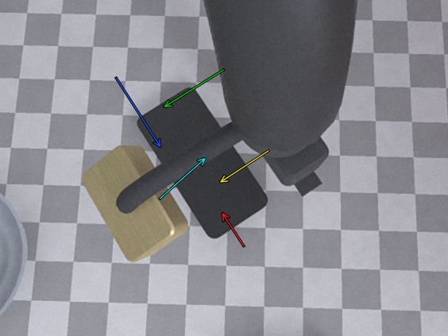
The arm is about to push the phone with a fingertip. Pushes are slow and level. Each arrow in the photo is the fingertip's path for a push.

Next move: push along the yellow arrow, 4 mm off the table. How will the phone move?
It slides, and turns clockwise by about 20° (seen from above).
